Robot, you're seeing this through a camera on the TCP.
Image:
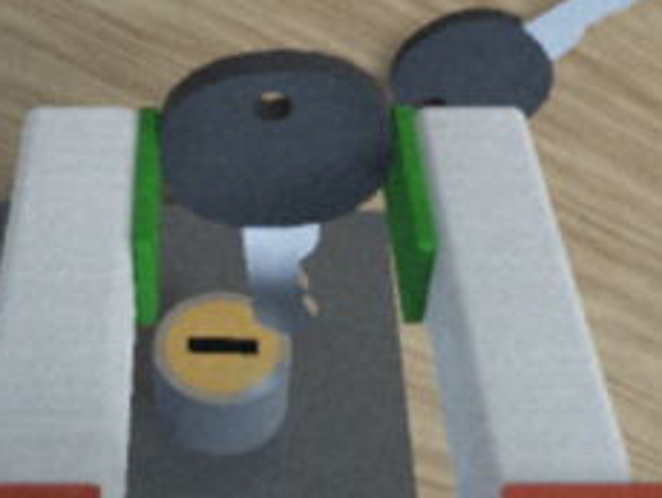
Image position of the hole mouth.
x=222, y=345
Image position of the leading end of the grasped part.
x=289, y=326
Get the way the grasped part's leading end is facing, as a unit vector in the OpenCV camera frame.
[0.10, 0.66, 0.74]
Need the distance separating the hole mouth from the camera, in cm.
15.5 cm
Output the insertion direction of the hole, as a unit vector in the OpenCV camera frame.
[-0.01, 0.73, 0.68]
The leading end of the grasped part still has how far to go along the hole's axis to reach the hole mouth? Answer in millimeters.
4.6 mm
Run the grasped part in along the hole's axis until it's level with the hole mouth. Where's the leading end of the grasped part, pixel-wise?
x=287, y=348
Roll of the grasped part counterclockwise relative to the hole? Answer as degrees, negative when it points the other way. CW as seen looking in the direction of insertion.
2
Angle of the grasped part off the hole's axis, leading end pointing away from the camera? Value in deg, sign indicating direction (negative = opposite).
5
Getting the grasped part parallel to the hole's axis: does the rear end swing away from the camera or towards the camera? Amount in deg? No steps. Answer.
5° away
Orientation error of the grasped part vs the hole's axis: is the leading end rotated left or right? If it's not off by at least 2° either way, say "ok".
Right
